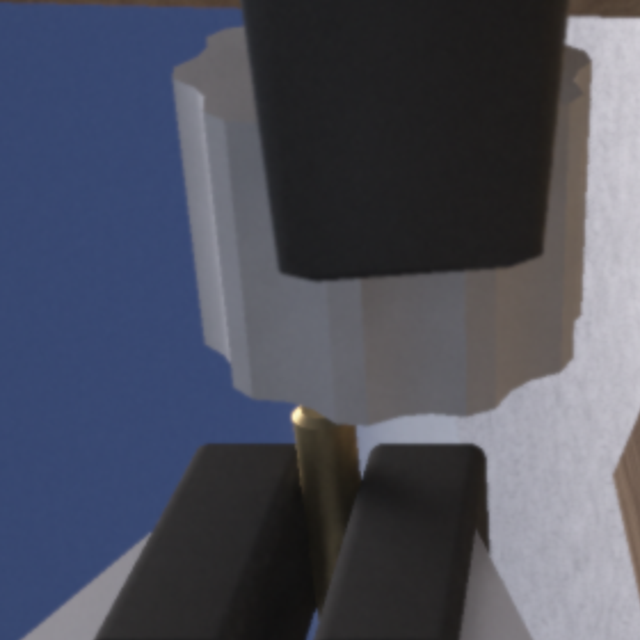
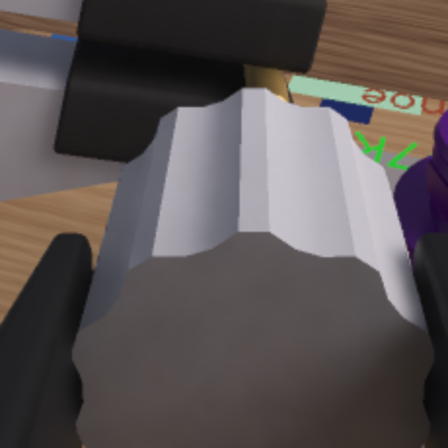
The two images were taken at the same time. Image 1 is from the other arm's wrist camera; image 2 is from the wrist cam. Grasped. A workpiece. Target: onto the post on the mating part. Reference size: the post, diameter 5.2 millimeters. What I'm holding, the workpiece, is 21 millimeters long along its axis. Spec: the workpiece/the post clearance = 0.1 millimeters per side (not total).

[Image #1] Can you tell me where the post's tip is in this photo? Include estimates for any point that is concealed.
[322, 406]
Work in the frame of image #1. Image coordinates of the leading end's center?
[396, 321]
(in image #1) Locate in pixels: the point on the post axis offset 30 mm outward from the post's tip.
[283, 56]
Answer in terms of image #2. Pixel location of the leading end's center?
[253, 213]
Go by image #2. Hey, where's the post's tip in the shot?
[270, 117]
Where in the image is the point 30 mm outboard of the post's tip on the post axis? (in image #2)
[296, 313]
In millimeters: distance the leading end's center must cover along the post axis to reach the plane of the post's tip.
8.4 mm
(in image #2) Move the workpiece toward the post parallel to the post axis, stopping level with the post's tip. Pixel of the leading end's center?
[249, 168]
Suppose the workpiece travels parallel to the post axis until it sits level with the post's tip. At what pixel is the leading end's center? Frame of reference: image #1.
[403, 411]
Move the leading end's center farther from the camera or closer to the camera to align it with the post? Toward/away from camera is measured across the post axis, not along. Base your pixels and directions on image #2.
closer
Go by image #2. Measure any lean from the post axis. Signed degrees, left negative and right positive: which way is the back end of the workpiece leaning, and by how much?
-3°
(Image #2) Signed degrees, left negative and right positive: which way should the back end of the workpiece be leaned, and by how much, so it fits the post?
+3°
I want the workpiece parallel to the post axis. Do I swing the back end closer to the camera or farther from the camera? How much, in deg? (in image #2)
2° closer
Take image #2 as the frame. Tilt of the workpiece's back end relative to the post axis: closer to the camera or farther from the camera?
farther
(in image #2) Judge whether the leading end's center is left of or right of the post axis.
left
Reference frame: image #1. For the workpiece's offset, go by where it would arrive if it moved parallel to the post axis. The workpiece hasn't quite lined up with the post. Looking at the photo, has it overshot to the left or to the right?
It has overshot to the right.
